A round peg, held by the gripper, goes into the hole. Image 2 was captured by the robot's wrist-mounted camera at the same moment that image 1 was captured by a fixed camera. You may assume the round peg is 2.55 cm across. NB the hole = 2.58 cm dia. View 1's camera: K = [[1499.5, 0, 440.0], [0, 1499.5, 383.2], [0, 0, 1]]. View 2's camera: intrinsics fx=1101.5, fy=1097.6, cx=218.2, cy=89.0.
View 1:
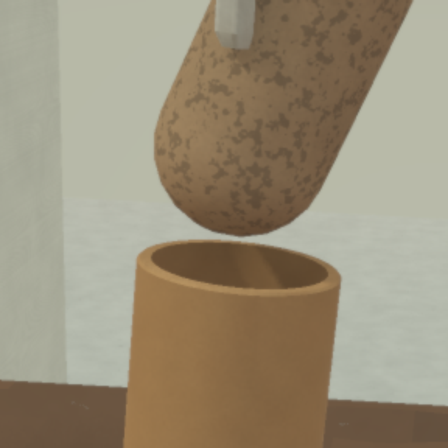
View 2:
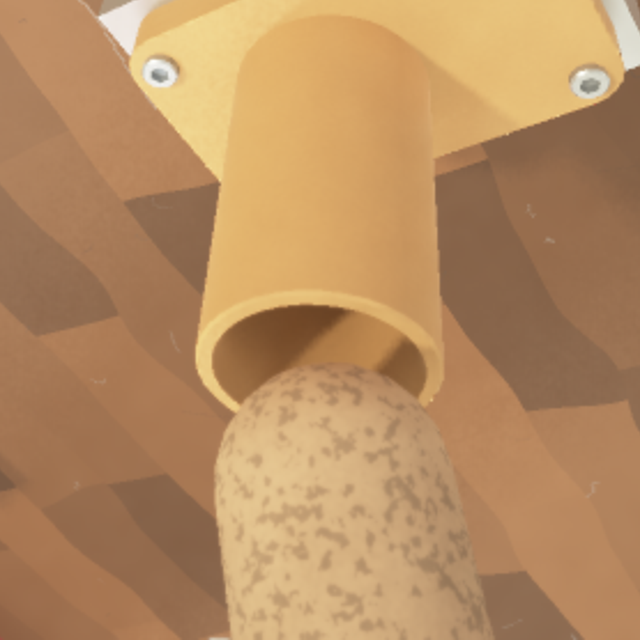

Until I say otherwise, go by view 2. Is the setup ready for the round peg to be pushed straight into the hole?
No. Tilt the round peg's tail end 13 deg left and 15 deg toward the camera, pivoting on its tip. Shift the round peg 0.6 mm right and 6.5 mm away from the camera. Then push it straight in.
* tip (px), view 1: [206, 225]
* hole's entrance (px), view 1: [240, 264]
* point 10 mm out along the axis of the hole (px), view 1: [246, 197]
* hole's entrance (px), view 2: [317, 371]
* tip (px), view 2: [312, 371]
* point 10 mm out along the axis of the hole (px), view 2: [314, 445]
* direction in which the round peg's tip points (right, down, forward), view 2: [-0.13, -0.82, 0.56]
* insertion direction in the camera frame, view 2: [0.11, -0.66, 0.75]
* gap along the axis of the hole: 4.5 mm
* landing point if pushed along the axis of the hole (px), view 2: [314, 338]
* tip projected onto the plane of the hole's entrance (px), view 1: [203, 255]

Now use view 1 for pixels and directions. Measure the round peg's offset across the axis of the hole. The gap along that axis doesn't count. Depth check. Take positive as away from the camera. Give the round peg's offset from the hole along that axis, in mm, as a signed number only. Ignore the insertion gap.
+3.6

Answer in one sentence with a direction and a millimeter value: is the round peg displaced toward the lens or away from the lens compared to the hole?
It is displaced 3.6 mm away from the lens.
